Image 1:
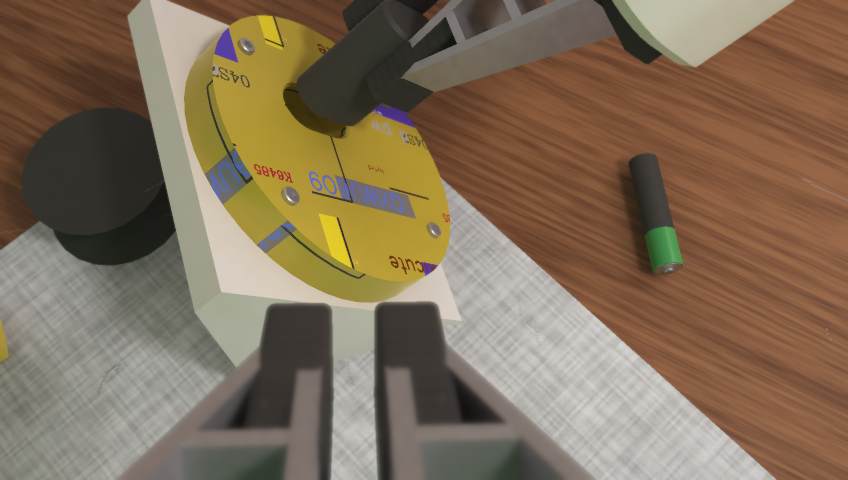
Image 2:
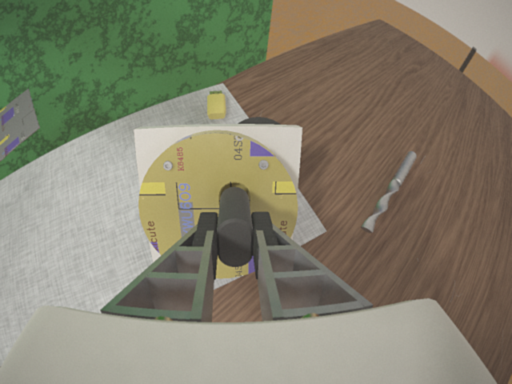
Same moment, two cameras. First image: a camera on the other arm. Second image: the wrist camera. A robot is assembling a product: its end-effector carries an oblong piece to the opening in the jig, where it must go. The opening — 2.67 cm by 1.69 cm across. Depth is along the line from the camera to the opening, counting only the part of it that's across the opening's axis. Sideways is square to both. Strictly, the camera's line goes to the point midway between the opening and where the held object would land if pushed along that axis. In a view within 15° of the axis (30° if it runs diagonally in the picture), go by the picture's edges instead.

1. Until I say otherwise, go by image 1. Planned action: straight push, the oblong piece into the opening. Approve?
Yes. It's lined up and straight, so guide it straight in.
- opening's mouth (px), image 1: (317, 110)
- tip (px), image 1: (325, 102)
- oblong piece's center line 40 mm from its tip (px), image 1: (416, 25)
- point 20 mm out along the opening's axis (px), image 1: (359, 74)
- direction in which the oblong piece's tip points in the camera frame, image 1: [-0.72, 0.50, 0.49]
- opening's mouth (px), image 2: (234, 204)
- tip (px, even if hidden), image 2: (234, 207)
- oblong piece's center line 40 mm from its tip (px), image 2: (235, 245)
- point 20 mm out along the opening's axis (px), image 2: (234, 220)
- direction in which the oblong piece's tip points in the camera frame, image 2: [-0.08, -0.37, 0.93]
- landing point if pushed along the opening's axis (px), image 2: (234, 204)
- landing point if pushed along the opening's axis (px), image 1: (316, 110)
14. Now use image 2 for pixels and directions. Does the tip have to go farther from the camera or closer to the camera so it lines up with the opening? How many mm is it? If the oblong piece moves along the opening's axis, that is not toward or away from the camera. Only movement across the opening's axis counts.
farther, 0.2 mm
